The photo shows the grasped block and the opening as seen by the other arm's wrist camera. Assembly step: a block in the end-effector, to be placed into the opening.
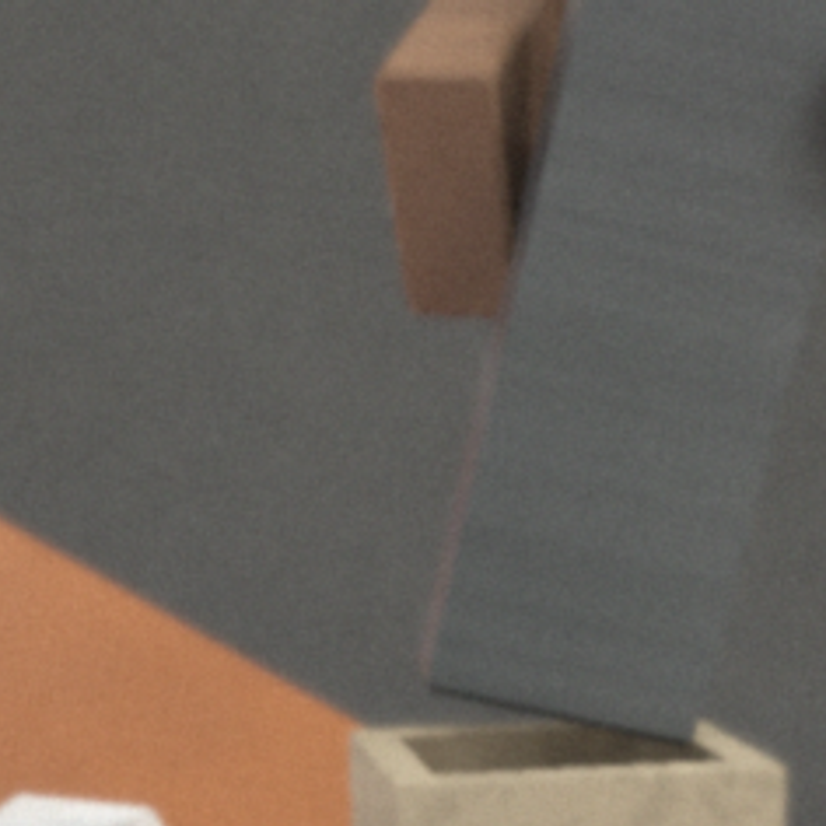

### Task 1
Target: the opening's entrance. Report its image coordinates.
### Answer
(557, 748)
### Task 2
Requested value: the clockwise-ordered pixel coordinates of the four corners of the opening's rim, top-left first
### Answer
(396, 736), (667, 724), (729, 761), (433, 775)
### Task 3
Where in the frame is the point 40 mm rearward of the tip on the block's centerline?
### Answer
(693, 115)
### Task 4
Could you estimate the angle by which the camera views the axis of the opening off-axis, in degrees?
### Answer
78.5°
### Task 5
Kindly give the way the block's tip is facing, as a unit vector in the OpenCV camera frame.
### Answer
[-0.22, 0.95, 0.22]
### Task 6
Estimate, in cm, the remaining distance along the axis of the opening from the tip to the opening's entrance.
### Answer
0.21 cm
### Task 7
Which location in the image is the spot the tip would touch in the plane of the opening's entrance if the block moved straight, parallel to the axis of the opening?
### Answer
(548, 737)
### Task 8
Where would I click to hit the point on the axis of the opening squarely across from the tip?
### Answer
(557, 717)
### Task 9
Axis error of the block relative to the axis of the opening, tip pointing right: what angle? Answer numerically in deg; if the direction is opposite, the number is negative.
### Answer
-13.1
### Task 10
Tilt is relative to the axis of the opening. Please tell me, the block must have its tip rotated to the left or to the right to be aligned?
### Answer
To the right.
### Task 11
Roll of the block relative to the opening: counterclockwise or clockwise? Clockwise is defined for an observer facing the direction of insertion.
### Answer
Clockwise
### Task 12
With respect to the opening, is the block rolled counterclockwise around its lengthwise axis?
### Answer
No
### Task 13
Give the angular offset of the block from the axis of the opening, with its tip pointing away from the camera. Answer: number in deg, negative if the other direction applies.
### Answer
-2.1
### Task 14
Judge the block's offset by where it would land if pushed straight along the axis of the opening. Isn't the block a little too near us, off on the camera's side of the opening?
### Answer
No
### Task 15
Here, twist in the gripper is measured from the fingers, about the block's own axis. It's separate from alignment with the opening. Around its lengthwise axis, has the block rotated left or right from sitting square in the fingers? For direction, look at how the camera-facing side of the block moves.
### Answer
Right
